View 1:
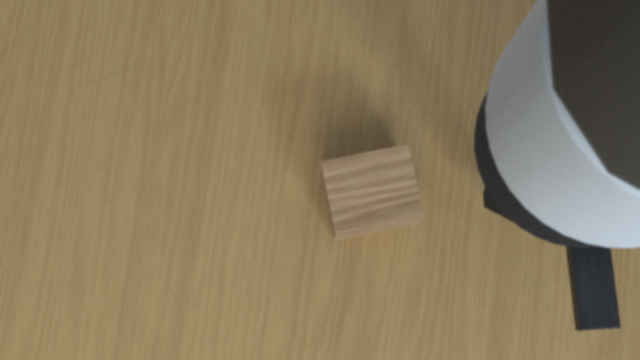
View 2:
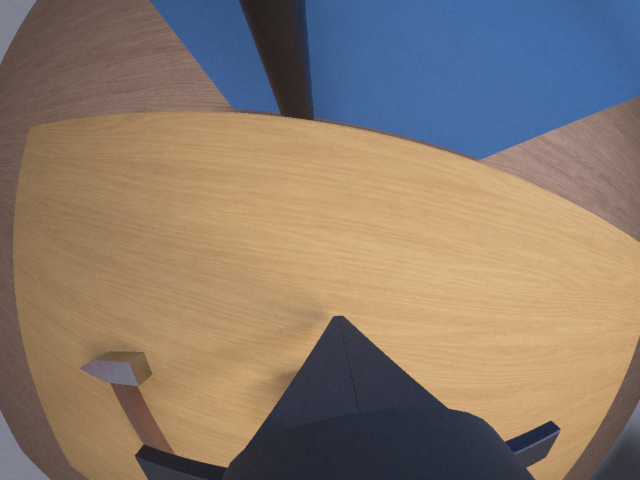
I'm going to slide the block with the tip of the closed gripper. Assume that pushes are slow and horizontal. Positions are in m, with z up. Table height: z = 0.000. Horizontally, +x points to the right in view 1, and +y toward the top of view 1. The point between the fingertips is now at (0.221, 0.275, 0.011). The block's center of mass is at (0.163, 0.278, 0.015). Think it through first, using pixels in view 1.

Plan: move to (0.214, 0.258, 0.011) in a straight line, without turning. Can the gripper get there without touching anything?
Path of the gripper's tip: (495, 200) to (481, 237)
Height above the table: 0.011 m to 0.011 m
Nothing is in the way.
Answer: Yes.
